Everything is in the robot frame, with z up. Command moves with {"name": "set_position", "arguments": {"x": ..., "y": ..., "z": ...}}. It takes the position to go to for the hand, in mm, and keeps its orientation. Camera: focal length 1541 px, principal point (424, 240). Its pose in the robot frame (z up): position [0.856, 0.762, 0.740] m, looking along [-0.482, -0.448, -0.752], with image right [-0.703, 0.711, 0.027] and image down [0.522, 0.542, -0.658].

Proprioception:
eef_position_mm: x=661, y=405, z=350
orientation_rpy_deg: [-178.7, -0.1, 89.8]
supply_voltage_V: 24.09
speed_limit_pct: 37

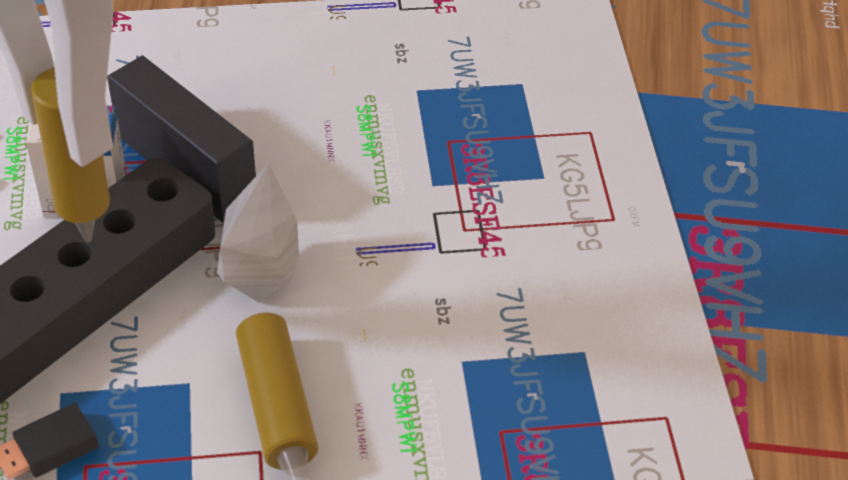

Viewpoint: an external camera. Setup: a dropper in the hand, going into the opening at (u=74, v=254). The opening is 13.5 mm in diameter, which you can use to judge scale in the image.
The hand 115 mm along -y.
{"name": "set_position", "arguments": {"x": 661, "y": 290, "z": 350}}
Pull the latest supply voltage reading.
24.09 V
